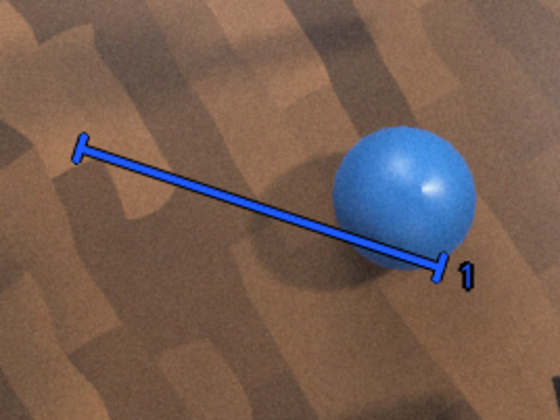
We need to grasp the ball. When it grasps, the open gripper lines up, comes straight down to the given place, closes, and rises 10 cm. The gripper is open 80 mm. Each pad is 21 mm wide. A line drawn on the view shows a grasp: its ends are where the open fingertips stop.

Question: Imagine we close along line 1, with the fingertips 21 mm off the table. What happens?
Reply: A finger hits the ball on the way in.
